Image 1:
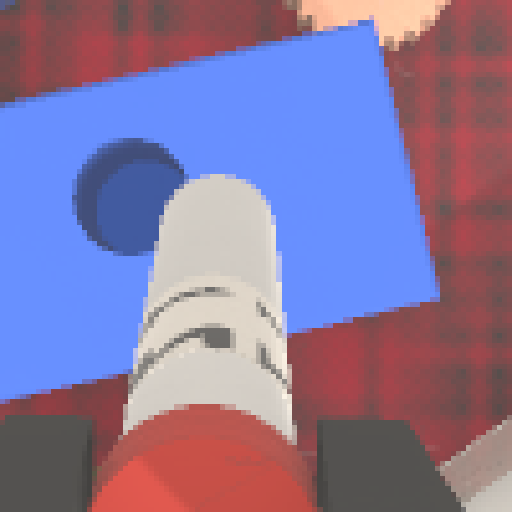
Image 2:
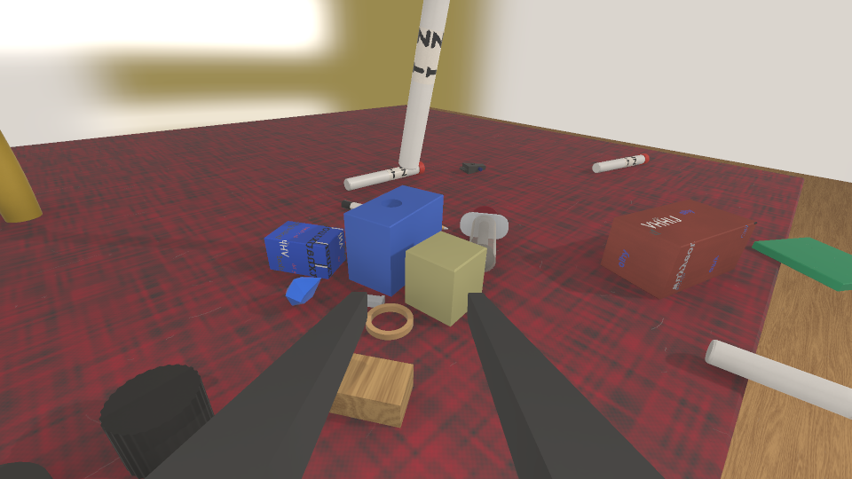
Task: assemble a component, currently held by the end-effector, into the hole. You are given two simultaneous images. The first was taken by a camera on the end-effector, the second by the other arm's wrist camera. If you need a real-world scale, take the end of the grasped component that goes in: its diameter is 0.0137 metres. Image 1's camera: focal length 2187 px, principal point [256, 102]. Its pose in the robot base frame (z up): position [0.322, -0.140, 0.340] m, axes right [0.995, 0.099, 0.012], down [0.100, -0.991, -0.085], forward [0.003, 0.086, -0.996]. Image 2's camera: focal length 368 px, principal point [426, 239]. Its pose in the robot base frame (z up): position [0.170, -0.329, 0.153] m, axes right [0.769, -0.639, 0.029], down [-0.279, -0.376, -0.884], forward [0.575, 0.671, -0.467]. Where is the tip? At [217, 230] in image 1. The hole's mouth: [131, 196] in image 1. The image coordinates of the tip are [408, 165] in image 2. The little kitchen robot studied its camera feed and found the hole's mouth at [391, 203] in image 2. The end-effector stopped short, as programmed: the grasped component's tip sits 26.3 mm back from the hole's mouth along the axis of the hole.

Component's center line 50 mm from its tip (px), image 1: [213, 331]
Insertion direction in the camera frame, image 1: [-0.01, 0.09, 1.00]
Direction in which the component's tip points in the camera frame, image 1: [-0.01, -0.14, 0.99]
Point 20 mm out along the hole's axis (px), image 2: [390, 175]
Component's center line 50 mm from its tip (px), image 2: [421, 91]
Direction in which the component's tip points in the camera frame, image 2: [-0.18, 0.78, 0.59]
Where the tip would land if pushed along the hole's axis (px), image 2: [408, 201]
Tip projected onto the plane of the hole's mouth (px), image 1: [219, 235]
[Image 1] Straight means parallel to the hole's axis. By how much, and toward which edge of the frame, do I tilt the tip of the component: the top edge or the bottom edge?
13° toward the bottom edge
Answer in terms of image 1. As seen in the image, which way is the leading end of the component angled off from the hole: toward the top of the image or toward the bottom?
top
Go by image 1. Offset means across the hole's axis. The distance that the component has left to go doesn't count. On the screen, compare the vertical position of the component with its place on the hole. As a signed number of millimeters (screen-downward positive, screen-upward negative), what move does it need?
-5.1 mm
